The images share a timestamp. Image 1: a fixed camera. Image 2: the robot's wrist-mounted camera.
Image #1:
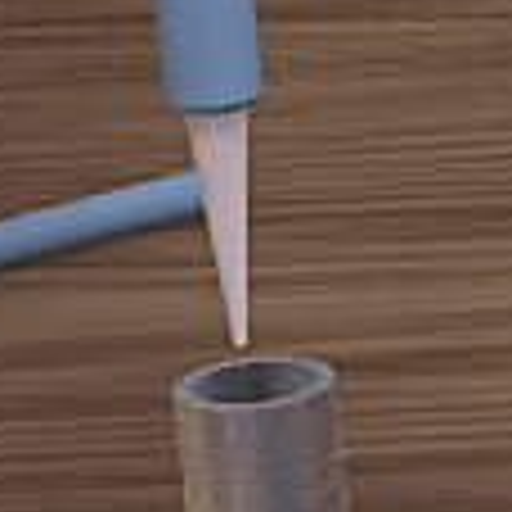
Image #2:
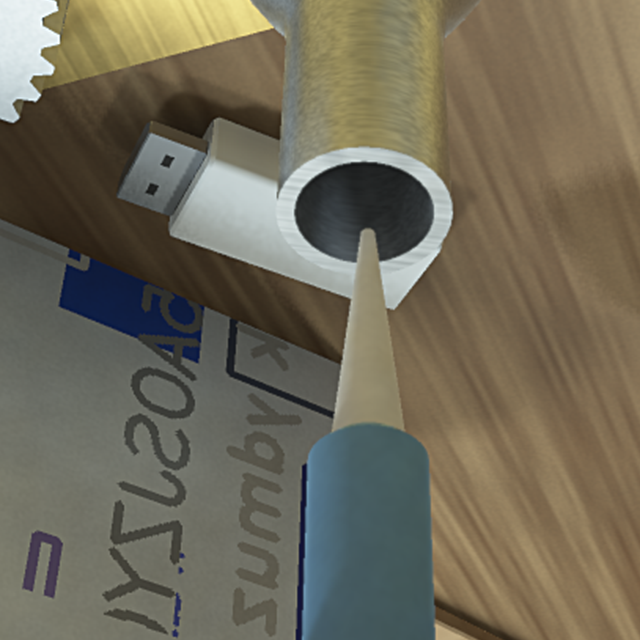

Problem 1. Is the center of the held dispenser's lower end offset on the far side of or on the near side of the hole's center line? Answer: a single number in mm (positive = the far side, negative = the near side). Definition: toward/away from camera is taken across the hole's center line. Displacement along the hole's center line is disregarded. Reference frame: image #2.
-1.1

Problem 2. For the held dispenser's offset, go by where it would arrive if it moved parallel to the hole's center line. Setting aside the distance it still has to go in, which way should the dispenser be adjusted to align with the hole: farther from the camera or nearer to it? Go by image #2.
Farther
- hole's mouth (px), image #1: [253, 382]
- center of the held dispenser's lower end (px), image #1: [240, 343]
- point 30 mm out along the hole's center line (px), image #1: [216, 31]
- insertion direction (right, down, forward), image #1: [0.09, 0.95, 0.29]
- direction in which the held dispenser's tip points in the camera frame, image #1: [0.09, 0.95, 0.29]
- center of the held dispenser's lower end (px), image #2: [367, 233]
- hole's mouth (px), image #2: [364, 214]
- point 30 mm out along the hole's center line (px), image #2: [363, 540]
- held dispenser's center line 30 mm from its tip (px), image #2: [368, 574]
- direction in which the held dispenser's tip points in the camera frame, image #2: [0.00, -0.76, 0.65]
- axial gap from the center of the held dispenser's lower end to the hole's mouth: 3.2 mm
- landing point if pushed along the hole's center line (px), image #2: [367, 203]
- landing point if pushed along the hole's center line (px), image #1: [244, 380]
